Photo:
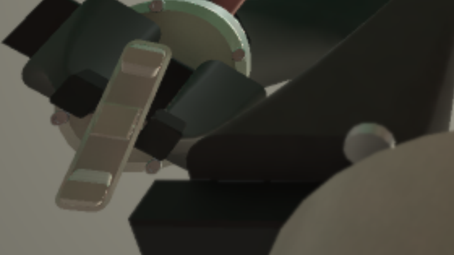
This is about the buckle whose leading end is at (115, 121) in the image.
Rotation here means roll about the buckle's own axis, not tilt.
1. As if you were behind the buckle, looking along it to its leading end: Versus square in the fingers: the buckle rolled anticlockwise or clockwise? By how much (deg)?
18 deg clockwise

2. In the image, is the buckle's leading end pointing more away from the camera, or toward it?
Toward
